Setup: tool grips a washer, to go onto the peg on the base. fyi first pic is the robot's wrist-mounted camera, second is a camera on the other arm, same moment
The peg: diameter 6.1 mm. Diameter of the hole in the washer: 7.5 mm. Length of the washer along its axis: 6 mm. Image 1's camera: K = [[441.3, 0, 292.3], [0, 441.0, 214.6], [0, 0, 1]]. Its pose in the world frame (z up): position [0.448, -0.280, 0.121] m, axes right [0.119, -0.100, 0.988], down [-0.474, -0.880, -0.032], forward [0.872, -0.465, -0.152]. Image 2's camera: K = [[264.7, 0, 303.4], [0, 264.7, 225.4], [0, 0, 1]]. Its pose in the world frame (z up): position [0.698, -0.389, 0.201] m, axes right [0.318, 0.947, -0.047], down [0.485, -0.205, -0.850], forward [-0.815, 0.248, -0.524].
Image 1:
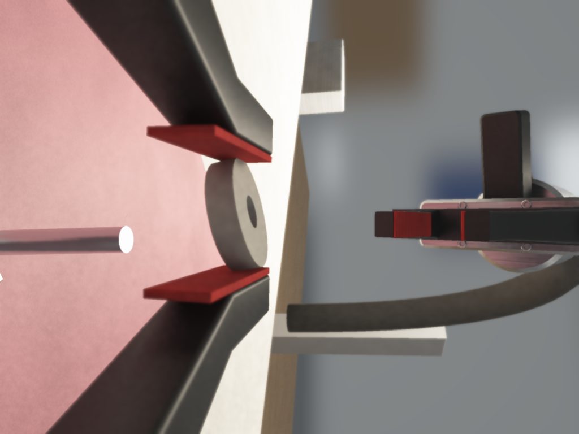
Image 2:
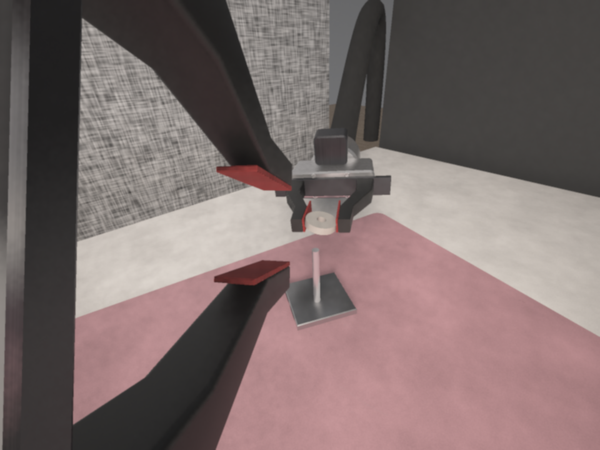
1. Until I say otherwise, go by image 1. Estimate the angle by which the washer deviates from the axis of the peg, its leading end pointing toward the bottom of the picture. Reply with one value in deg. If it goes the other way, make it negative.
+10.1
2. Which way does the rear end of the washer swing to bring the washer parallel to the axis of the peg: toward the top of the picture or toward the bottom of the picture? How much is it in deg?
down, 10.1°
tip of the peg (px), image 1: (126, 239)
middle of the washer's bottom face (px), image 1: (225, 217)
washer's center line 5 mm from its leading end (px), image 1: (247, 212)
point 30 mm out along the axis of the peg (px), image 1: (252, 236)
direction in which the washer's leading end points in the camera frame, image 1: [-0.97, 0.21, 0.14]
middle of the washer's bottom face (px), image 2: (320, 226)
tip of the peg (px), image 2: (315, 249)
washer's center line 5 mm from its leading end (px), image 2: (321, 220)
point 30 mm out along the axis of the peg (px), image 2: (314, 219)
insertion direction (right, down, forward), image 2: [0.05, 0.85, 0.52]
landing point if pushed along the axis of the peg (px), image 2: (320, 250)
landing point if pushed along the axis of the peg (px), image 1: (126, 220)
